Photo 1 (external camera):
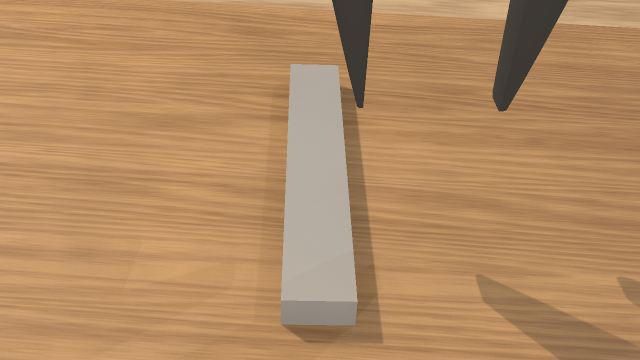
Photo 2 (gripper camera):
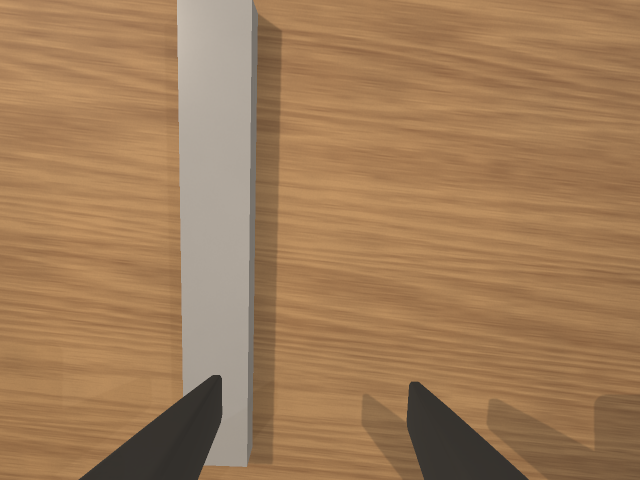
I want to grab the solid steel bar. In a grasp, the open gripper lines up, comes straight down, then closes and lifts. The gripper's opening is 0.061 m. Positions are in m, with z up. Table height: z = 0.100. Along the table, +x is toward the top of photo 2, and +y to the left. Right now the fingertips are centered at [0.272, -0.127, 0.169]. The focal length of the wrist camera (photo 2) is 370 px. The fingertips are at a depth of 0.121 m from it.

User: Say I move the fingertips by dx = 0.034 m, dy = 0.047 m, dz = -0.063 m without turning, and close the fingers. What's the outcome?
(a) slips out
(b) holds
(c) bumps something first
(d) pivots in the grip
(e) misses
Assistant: b

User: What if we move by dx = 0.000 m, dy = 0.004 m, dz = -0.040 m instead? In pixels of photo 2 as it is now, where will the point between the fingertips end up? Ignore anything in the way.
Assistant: [307, 347]

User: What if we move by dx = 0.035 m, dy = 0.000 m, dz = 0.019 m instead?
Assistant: [313, 316]
